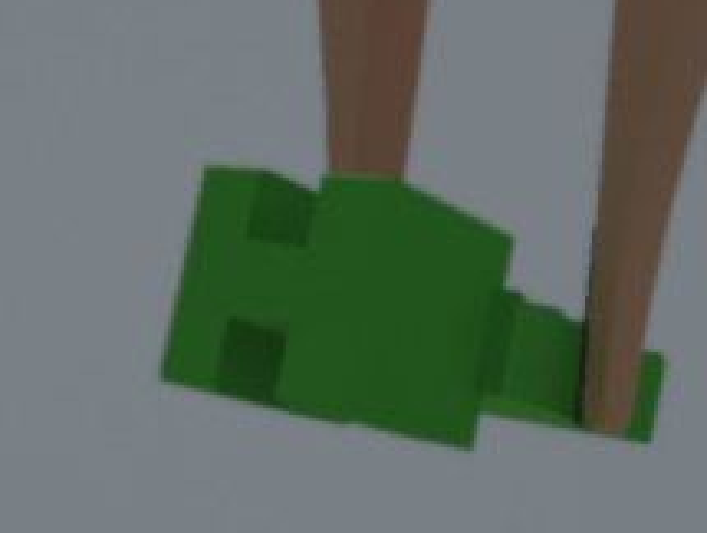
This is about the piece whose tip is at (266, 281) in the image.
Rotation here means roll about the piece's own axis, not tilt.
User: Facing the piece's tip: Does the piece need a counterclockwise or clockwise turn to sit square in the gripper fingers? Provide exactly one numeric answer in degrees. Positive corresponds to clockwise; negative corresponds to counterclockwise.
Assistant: -5.5
